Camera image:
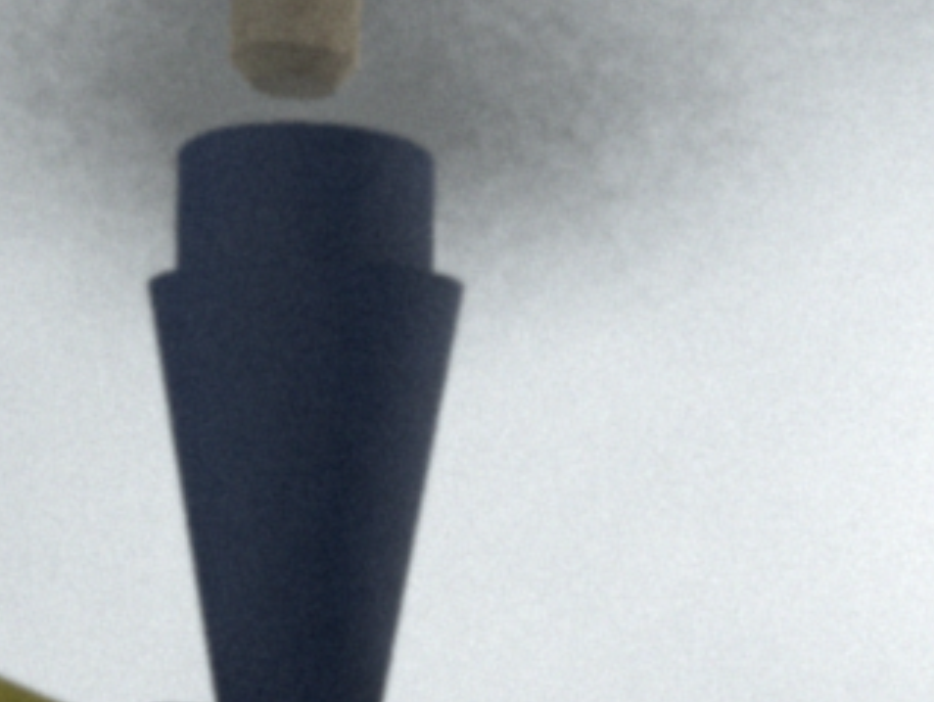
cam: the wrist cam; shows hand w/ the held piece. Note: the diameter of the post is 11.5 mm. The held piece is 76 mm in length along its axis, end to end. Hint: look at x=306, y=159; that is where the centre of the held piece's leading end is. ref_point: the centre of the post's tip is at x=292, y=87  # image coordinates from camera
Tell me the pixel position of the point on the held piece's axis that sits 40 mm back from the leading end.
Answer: x=299, y=610
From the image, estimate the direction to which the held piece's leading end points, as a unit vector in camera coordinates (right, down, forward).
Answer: [0.02, -0.99, -0.10]
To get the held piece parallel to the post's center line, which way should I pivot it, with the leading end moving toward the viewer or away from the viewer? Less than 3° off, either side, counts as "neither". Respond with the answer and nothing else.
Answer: neither
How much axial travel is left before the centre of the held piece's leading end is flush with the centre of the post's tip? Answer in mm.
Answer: 6.0 mm
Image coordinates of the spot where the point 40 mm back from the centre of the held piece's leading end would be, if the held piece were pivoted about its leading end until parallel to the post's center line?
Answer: x=283, y=608
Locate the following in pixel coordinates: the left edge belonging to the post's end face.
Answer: x=249, y=83
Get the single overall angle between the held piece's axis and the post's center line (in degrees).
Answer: 3°
